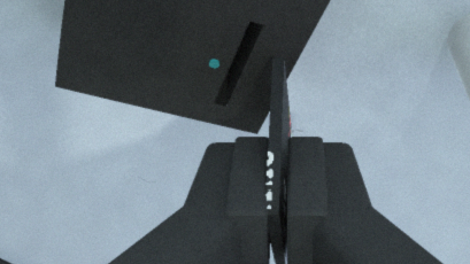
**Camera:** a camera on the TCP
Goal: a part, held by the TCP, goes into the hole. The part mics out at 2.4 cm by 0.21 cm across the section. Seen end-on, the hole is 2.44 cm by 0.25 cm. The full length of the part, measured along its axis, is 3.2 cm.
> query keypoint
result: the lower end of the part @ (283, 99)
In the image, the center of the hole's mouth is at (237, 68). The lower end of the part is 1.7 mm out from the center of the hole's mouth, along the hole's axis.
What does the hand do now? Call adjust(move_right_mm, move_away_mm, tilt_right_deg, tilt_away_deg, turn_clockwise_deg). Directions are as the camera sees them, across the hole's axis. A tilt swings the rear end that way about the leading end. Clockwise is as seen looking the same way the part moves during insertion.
adjust(-9.1, -6.2, 0, 0, 23)
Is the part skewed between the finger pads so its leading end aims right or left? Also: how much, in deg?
1° right
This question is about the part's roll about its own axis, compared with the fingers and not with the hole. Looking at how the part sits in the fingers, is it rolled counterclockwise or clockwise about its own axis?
counterclockwise
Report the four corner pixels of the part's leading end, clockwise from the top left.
(272, 57), (284, 57), (292, 136), (282, 136)
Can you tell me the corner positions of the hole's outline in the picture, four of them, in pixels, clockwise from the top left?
(249, 22), (263, 26), (226, 108), (214, 105)
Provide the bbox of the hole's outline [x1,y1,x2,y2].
[214, 22, 263, 108]
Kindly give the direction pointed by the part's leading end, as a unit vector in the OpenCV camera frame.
[0.02, -0.78, 0.63]
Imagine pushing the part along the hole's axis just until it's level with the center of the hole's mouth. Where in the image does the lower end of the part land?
(283, 93)
